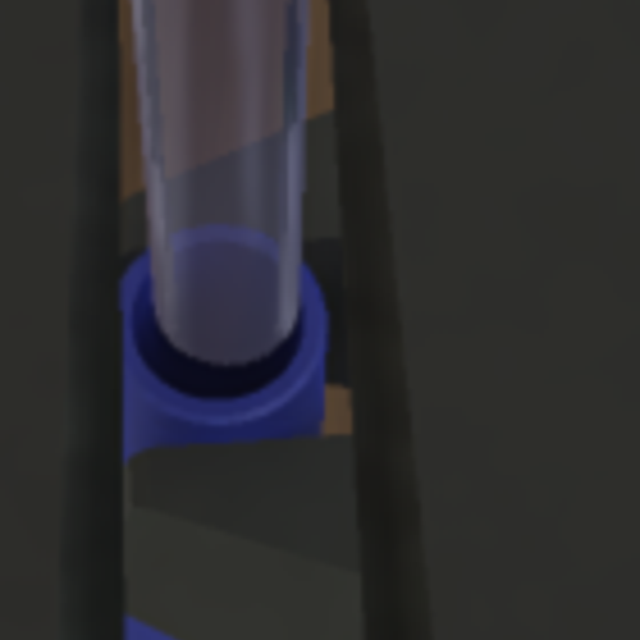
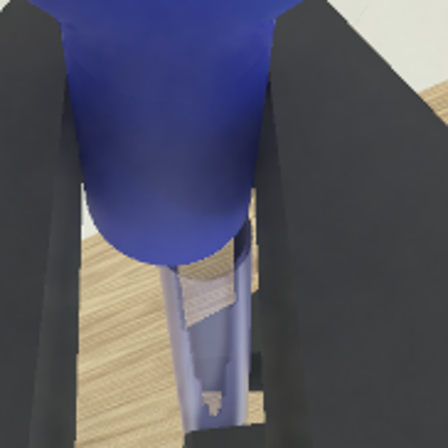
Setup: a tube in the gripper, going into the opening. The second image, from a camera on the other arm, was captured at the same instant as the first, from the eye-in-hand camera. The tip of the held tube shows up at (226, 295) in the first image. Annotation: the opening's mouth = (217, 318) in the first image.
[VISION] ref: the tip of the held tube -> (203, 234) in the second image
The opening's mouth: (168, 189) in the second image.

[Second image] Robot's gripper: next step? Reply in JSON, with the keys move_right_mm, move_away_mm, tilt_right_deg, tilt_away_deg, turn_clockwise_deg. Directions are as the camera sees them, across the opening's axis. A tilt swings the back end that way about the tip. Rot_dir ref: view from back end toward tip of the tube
{"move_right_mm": -3.3, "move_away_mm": 0.3, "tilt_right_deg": -2, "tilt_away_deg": 0, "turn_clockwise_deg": 0}
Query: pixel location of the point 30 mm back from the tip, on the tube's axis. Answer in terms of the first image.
(221, 60)
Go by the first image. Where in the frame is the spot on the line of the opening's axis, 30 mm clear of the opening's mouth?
(209, 84)
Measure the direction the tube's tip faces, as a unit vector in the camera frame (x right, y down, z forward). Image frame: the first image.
[0.03, 0.63, 0.78]
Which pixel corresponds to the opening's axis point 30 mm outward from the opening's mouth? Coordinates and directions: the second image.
(169, 300)
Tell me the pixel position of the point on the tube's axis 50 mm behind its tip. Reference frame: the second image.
(212, 380)
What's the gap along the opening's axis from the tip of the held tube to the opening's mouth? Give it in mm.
9.7 mm
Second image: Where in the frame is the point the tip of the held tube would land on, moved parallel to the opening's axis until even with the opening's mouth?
(205, 193)
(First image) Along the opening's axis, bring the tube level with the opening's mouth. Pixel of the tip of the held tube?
(228, 363)
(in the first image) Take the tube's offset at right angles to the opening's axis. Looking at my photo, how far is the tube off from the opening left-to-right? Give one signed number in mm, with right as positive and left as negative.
+0.6 mm
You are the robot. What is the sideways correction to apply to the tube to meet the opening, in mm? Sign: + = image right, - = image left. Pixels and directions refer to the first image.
-0.6 mm
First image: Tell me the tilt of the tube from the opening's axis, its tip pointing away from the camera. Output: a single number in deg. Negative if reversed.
2.5
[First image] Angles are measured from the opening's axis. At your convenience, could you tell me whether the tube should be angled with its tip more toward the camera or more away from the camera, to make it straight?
Toward
